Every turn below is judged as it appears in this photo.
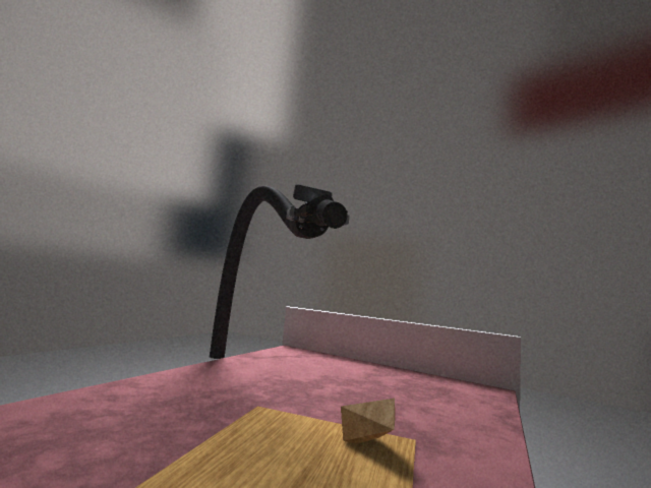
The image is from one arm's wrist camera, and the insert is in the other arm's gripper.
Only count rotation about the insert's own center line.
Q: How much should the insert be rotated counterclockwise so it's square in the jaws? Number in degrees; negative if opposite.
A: -31

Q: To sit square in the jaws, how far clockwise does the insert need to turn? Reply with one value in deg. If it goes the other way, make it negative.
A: 31

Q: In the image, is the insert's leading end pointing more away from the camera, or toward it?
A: Toward
